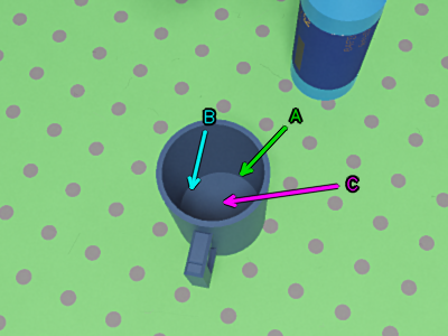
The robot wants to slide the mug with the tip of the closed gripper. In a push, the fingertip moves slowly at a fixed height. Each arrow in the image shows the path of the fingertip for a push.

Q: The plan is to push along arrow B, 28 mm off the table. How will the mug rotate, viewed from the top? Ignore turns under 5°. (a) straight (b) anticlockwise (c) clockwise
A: b
